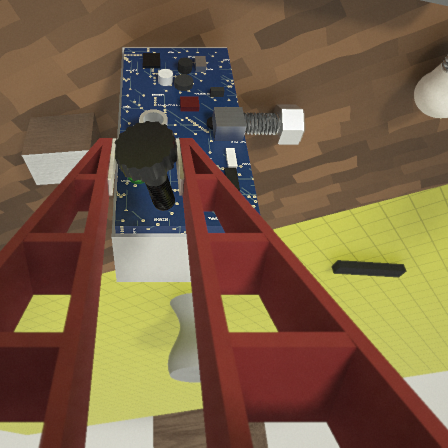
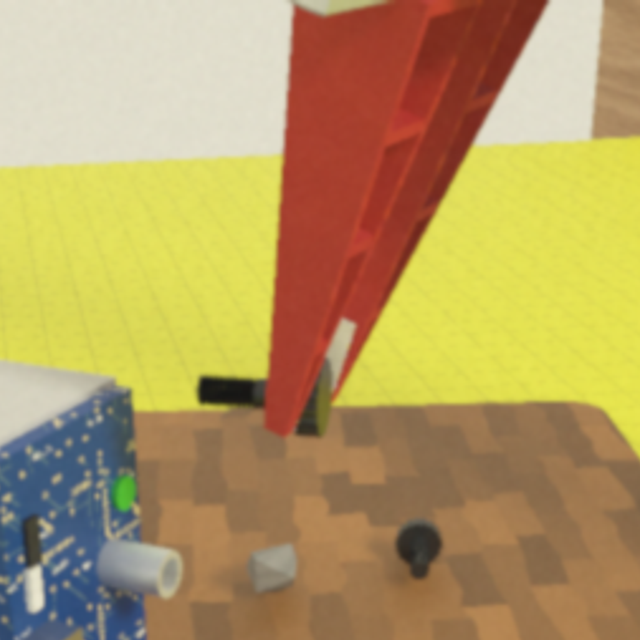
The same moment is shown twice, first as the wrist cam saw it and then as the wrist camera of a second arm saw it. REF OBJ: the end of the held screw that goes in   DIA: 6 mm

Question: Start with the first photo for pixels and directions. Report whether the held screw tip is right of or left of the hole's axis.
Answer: Right

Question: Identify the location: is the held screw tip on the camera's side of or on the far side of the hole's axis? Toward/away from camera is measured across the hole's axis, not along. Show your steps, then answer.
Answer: The first photo: tip at [164, 201], hole at [153, 119]
The second photo: tip at [200, 389], hole at [170, 574]
Let g be the gap along the axis, d the offset away from the first photo's camera, and s the offset to the right in the first photo
s ≈ 4.1 mm
In the first photo it looks -21.7 mm out along the axis: 0.71 g + 0.71 d - 0.01 s = -21.7
In the second photo it looks -34.5 mm across the axis (down is positive): 0.9 d + 0.44 s = -34.5
Solving: g = 9.8 mm, d = -40.3 mm
Final answer: Camera's side

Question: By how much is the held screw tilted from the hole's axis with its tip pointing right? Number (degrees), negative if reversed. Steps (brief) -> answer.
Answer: Tip at [164, 201]
20 mm back along its center line: [147, 153]
If it were straight, that would be at [167, 152]
The difference has a component of 20.1 px left
At about 4.34 px/mm, that's 20.1 / 4.34 = 4.6 mm
Its tail end leans asin(4.6 / 20) = 13° that way, so its tip points right
Final answer: 13

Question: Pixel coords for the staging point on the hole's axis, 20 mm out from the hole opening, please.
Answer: [154, 72]

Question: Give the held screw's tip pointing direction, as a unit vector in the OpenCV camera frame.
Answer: [0.23, 0.64, 0.73]

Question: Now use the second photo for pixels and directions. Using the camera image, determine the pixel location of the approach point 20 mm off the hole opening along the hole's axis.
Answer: [259, 592]

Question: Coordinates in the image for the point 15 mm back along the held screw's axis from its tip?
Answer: [279, 395]

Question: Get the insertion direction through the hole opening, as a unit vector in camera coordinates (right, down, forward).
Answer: [-0.89, -0.21, 0.41]

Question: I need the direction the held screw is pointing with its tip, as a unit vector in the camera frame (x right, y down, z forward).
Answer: [-0.97, -0.11, 0.21]

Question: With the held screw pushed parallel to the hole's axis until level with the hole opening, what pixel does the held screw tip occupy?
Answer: [154, 382]

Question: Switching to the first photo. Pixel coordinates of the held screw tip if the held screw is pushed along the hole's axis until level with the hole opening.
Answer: [163, 221]
